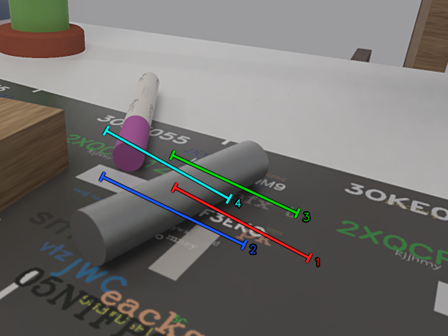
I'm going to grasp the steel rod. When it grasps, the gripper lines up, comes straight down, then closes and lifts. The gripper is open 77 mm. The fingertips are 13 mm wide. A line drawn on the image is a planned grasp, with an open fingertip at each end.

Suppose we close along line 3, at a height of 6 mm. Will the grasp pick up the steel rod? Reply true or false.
true
